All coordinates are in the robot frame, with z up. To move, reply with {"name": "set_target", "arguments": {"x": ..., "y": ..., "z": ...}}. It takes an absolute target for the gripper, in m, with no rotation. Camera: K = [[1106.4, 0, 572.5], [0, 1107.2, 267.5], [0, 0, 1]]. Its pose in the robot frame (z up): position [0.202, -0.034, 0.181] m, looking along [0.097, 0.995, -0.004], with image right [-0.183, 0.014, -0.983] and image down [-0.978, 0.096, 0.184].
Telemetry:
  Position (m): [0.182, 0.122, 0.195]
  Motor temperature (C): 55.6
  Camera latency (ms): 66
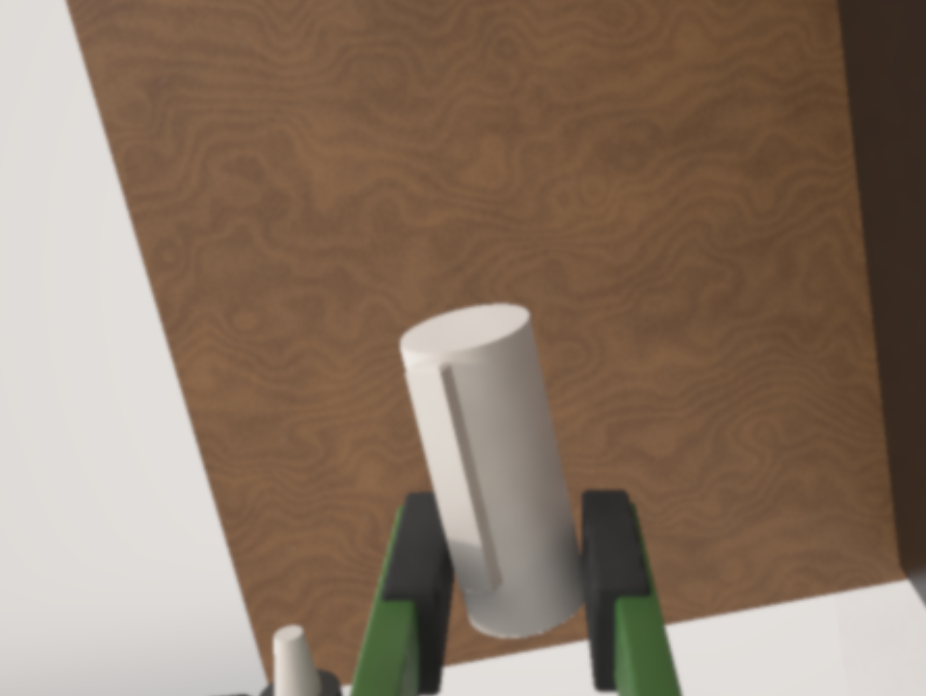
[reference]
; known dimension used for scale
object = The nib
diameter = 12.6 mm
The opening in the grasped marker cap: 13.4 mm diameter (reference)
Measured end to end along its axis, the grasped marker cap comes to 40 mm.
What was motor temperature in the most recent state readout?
55.6 C
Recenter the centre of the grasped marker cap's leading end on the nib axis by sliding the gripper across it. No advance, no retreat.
{"name": "set_target", "arguments": {"x": 0.185, "y": 0.123, "z": 0.228}}
